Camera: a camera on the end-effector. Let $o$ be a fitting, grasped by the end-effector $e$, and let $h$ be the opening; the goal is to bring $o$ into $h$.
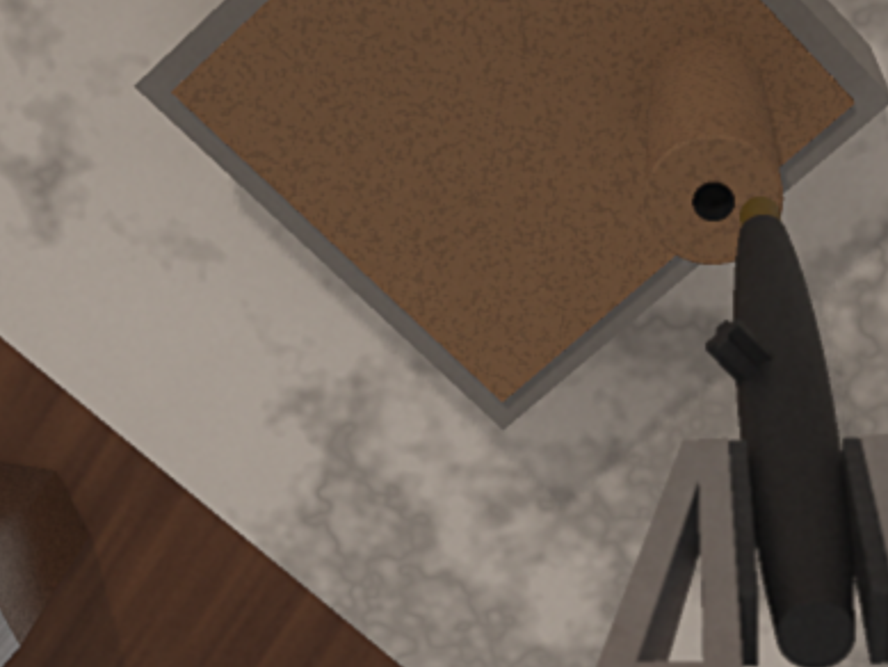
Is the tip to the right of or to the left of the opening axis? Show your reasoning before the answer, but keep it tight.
Tip at (759, 214), opening at (713, 201)
Gap along the axis ≈ 11.1 mm
Pushed straight in, it lands at (755, 179)
Its miss has a component of 43.5 px to the right
Scale that way ≈ 7.95 px/mm
Offset = 43.5 / 7.95 = 5.5 mm
Answer: Right
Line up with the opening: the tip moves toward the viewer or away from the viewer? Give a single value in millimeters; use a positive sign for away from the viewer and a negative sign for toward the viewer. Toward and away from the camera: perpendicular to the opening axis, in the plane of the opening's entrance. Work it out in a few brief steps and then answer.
Tip at (759, 214), opening at (713, 201)
Gap along the axis ≈ 11.1 mm
Pushed straight in, it lands at (755, 179)
Its miss has a component of 18.1 px toward the viewer
Scale that way ≈ 7.41 px/mm
Offset = 18.1 / 7.41 = 2.4 mm
Answer: 2.4
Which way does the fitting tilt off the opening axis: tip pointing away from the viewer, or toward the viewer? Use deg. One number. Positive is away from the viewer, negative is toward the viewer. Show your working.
If it were straight, the fitting would be seen about 23° from end-on
It's seen about 23° from end-on
Its back end leans 23 - 23 = 0°
Answer: 0
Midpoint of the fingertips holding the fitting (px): (793, 471)
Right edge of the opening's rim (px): (735, 199)
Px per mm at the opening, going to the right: 7.9
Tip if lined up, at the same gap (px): (715, 237)
